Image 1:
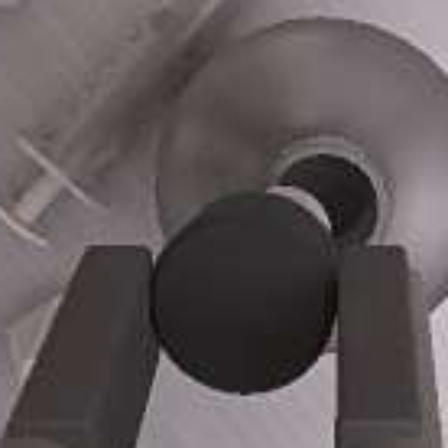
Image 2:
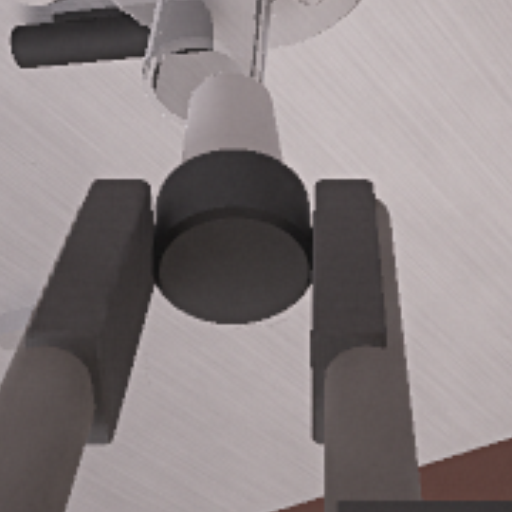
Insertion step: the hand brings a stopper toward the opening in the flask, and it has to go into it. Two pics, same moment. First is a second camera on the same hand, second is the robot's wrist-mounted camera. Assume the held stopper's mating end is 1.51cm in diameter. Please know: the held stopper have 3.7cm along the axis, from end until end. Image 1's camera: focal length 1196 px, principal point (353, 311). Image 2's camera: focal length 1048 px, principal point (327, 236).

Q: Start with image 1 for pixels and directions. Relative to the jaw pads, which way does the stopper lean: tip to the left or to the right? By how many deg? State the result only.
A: Right, 4.5°
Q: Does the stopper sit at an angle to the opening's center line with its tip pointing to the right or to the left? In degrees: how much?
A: Right, 6.2°
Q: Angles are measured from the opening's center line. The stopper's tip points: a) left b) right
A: b
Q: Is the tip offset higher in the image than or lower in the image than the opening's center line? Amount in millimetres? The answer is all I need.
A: Lower, 2.5 mm
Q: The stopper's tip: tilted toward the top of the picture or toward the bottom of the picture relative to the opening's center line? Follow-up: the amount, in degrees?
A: Up, 7.3°
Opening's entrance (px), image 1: (323, 209)
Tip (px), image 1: (284, 232)
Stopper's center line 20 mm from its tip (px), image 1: (262, 268)
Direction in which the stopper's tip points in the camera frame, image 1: [0.08, -0.29, 0.95]
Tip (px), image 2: (231, 107)
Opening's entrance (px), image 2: (202, 87)
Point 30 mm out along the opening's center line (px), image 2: (179, 228)
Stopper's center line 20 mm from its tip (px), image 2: (232, 190)
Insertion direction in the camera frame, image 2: [0.03, -0.76, 0.65]
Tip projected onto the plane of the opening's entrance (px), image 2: (235, 76)
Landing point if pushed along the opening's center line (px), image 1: (285, 227)
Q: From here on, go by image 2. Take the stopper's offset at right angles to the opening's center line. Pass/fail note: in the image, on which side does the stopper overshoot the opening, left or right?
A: Right
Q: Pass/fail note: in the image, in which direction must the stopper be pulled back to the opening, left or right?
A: Left
